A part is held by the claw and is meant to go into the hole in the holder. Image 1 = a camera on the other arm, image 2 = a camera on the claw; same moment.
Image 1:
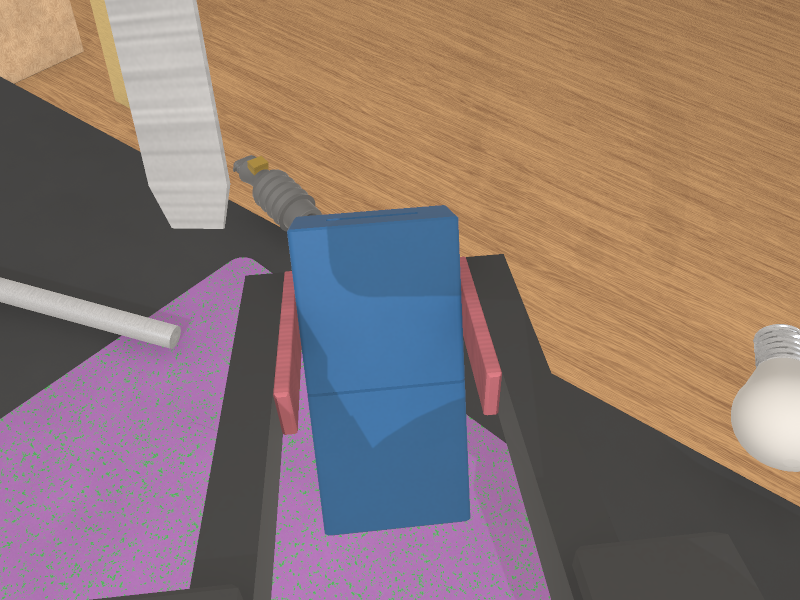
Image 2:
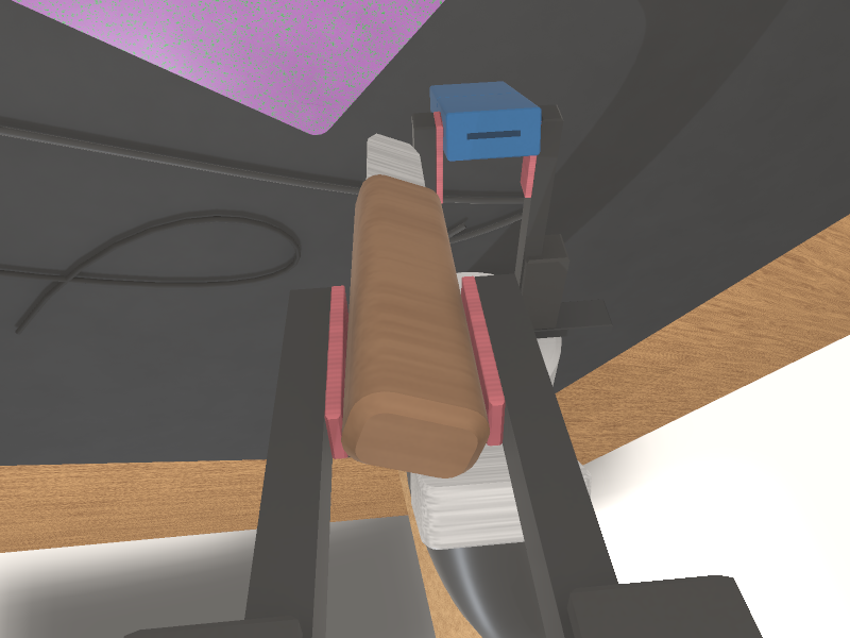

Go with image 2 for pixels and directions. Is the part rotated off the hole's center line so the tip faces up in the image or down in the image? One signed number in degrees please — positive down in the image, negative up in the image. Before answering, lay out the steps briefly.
Tip at x=393, y=139
50 mm back along its center line: x=397, y=203
If it were straight, that would be at x=399, y=182
The difference has a component of 21.4 px down in the image
At about 3.98 px/mm, that's 21.4 / 3.98 = 5.4 mm
Its back end leans asin(5.4 / 50) = 6° that way, so its tip points up in the image
Final answer: -6

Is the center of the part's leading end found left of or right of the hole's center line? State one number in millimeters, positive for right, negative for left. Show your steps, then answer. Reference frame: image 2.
Tip at x=393, y=139, hole at x=494, y=134
Gap along the axis ≈ 0.3 mm
Pushed straight in, it lands at x=392, y=139
Its miss has a component of 101.0 px left
Scale that way ≈ 3.17 px/mm
Offset = 101.0 / 3.17 = 31.9 mm
Final answer: -31.9

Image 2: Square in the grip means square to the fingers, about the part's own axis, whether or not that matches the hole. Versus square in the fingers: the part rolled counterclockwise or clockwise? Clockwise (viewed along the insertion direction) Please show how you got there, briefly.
Across its tip, its midline runs from x=376, y=134 to x=409, y=144
Square in the fingers, that would run from x=375, y=140 to x=410, y=138
So it's rolled about 21° clockwise
Final answer: clockwise

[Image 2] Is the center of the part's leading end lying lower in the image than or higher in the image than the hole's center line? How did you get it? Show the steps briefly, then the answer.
Tip at x=393, y=139, hole at x=494, y=134
Gap along the axis ≈ 0.3 mm
Pushed straight in, it lands at x=392, y=139
Its miss has a component of 3.0 px down in the image
Scale that way ≈ 3.24 px/mm
Offset = 3.0 / 3.24 = 0.9 mm
Final answer: lower

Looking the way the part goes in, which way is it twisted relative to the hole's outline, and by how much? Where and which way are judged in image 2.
Clockwise, 21°

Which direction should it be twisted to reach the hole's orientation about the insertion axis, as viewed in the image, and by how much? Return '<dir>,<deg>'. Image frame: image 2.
counterclockwise,21

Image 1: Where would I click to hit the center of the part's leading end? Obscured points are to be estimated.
x=198, y=228

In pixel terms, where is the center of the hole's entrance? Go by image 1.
x=371, y=216

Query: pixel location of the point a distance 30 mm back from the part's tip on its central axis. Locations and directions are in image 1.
x=160, y=51

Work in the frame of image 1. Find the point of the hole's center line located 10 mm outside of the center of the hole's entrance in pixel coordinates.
x=367, y=161

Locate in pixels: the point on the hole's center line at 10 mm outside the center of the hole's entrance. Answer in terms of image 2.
x=499, y=141

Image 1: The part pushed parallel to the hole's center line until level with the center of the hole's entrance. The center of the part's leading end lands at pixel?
x=198, y=229
